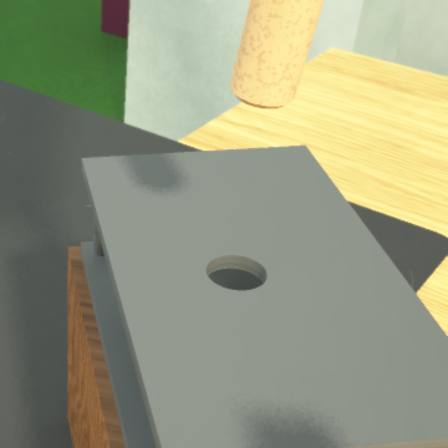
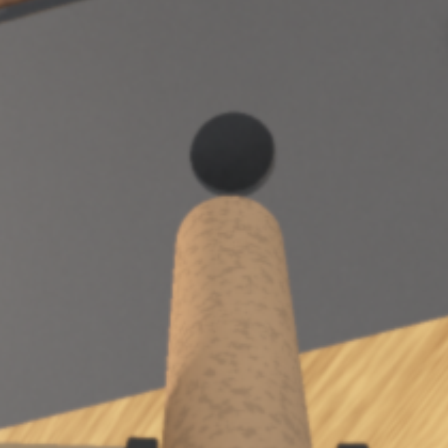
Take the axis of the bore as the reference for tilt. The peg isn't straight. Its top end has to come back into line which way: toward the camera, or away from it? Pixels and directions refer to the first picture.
away
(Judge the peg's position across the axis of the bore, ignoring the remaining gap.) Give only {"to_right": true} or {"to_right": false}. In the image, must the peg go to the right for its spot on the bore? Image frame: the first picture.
{"to_right": true}
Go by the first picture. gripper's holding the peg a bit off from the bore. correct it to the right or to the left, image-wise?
to the right
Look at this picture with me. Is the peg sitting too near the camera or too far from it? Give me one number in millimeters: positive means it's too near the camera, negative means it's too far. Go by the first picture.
+3 mm
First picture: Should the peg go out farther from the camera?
Yes
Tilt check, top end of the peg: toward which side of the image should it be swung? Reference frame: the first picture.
Left
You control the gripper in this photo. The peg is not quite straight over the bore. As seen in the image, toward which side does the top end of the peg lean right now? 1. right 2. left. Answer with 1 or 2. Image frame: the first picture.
1
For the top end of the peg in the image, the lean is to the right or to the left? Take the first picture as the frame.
right
